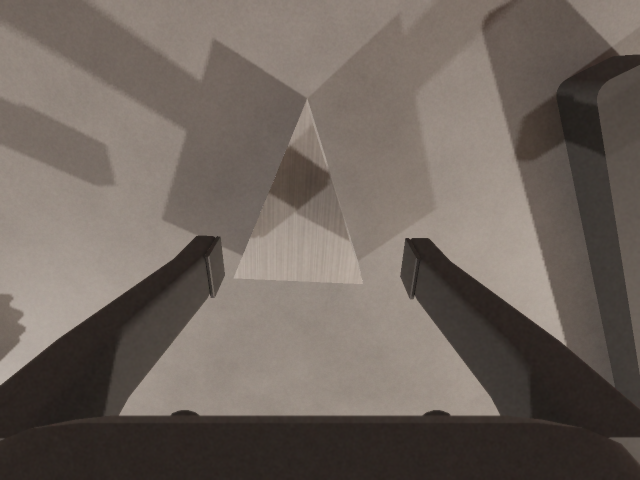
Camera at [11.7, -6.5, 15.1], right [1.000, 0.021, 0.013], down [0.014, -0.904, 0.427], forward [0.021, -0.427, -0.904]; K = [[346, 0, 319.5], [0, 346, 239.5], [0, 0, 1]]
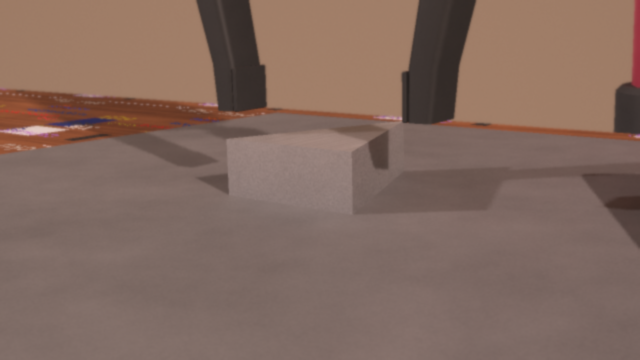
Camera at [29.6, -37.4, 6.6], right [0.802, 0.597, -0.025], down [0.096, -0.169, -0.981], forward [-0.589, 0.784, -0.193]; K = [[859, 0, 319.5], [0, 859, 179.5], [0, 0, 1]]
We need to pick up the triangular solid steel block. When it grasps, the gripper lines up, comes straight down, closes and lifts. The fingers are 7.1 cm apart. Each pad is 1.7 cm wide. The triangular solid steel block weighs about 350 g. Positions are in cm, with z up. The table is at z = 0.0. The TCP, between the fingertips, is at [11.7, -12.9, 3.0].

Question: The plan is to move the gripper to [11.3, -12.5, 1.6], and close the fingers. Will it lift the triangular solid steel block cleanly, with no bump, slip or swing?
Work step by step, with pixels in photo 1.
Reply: Open fingertips: [219, 230] and [386, 232]
Their height above the table: 1.6 cm
Way in: clear.
The fingers overlap it by 0.5 cm from their tips.
Width at the pads: 4.6 cm
Once gripped, the pads press on it about 20° from head-on.
Weight: about 350 g
Center of mass: [301, 220], 0.3 cm horizontally from the middle of where it's gripped
The pads can hold that.
Answer: Yes.
